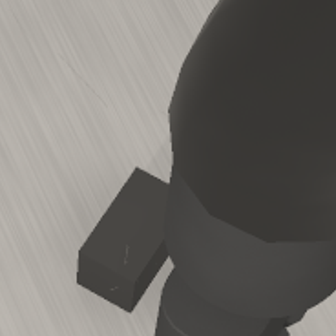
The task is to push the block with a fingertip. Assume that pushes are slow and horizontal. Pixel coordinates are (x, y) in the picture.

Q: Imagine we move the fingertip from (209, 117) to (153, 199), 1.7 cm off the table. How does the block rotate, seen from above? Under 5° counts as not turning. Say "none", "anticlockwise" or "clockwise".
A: none
